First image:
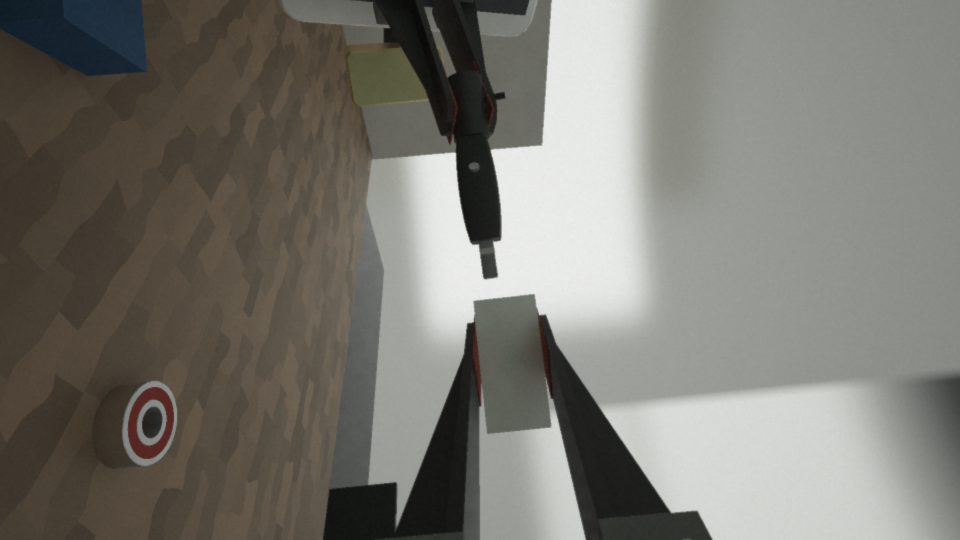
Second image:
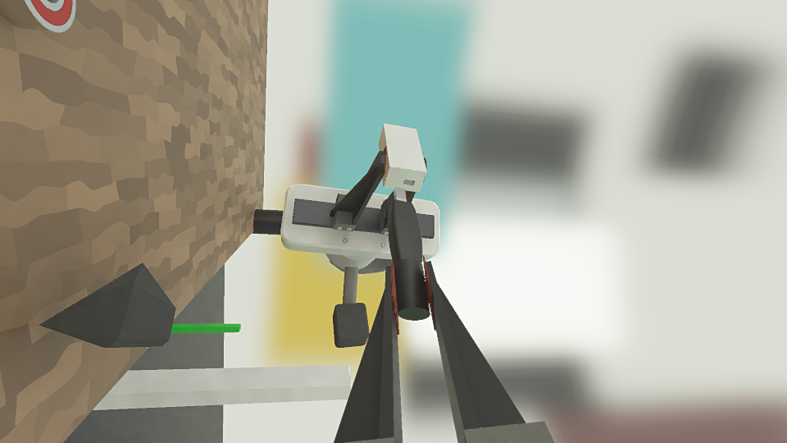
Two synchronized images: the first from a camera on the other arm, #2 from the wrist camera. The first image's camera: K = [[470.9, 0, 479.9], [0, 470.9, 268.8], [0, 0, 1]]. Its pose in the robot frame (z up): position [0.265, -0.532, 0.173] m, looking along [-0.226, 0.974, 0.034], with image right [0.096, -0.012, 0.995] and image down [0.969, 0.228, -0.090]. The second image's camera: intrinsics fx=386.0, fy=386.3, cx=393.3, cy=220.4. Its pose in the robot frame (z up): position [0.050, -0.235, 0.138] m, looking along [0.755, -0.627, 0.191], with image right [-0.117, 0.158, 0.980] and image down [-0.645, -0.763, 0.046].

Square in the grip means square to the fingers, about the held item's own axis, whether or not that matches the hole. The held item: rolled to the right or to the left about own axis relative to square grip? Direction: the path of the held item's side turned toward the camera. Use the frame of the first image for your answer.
Left

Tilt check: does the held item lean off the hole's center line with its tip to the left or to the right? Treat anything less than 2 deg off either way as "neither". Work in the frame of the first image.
neither

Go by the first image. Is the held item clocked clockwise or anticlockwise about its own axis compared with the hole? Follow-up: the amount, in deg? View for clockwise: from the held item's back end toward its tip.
Unclear from this view: somewhere between 8 deg clockwise and 22 deg anticlockwise. A closer look or another angle would help.

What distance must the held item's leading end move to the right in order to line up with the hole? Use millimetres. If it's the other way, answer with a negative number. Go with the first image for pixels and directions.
+6.9

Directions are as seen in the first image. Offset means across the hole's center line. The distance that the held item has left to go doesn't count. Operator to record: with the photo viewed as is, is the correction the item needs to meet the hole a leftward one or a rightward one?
Rightward

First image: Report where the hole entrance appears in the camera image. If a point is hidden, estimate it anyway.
[511, 297]

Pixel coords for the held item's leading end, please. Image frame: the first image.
[491, 278]

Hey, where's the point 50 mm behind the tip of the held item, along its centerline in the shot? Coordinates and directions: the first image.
[473, 153]

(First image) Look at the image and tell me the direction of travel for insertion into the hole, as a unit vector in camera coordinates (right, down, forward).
[0.11, 0.98, -0.15]

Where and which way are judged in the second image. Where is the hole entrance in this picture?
[408, 182]

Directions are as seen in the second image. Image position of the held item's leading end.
[399, 189]

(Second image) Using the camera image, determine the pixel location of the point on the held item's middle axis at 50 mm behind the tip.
[407, 256]

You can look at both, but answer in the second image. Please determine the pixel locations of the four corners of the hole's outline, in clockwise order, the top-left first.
[404, 179], [415, 181], [413, 186], [402, 184]

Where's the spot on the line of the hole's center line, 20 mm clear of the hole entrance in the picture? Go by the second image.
[413, 205]

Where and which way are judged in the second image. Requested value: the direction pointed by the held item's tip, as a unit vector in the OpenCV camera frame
[-0.07, -0.70, 0.71]

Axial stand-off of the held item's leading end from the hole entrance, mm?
7.9 mm

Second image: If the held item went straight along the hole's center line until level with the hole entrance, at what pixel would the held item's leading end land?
[397, 180]

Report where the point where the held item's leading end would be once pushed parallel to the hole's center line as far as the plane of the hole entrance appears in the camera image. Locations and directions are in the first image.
[493, 299]

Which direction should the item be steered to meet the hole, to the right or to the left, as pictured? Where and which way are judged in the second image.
It should be steered to the right.

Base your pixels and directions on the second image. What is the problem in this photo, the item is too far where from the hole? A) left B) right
A
